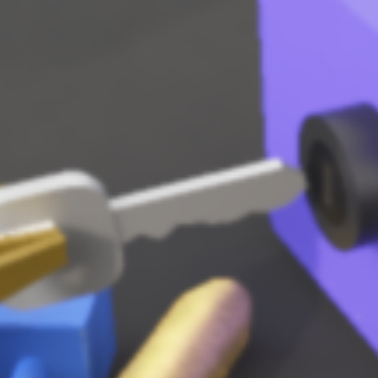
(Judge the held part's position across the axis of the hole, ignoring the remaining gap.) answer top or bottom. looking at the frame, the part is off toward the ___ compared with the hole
top
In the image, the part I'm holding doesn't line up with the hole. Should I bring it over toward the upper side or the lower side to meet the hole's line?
lower
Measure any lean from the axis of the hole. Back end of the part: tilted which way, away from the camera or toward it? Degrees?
Away from the camera, 13°
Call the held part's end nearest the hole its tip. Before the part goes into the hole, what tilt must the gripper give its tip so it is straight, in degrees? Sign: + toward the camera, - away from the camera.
-13°
